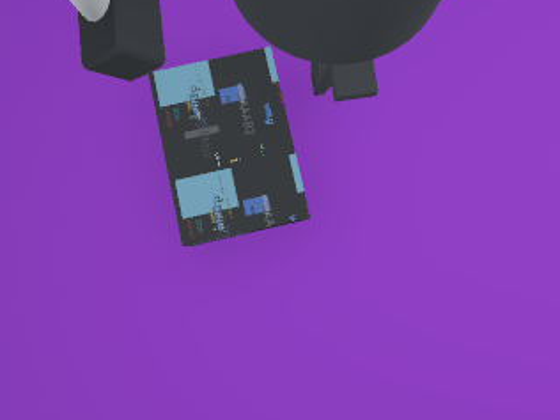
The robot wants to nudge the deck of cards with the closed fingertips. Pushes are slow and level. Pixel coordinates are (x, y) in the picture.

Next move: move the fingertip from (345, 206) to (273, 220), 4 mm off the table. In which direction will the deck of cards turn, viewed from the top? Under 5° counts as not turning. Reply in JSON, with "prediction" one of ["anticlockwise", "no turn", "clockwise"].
{"prediction": "clockwise"}
